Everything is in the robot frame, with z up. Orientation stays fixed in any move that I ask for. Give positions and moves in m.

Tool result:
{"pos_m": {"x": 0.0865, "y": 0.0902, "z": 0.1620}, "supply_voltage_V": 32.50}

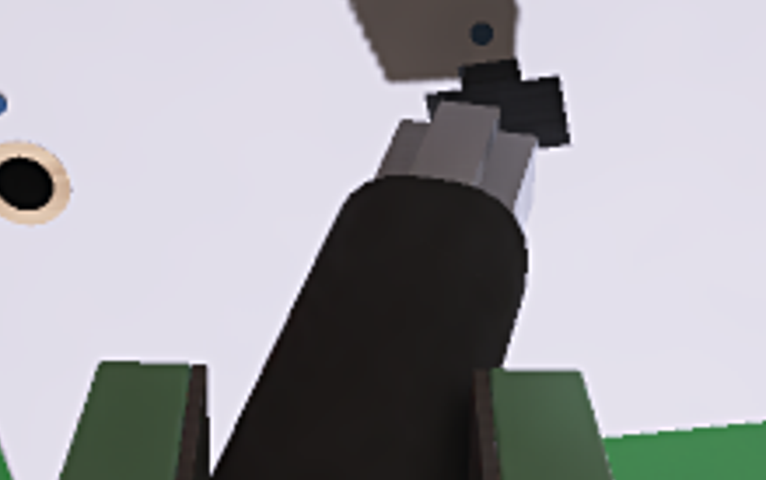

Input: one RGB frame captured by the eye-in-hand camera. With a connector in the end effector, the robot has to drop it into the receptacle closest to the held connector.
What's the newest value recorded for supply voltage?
32.50 V
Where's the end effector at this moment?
{"x": 0.0865, "y": 0.0902, "z": 0.1620}
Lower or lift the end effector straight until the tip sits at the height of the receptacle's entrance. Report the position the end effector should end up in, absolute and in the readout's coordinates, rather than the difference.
{"x": 0.0865, "y": 0.0902, "z": 0.1541}
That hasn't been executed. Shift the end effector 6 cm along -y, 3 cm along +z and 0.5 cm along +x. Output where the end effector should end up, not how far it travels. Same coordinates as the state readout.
{"x": 0.0915, "y": 0.0302, "z": 0.1920}
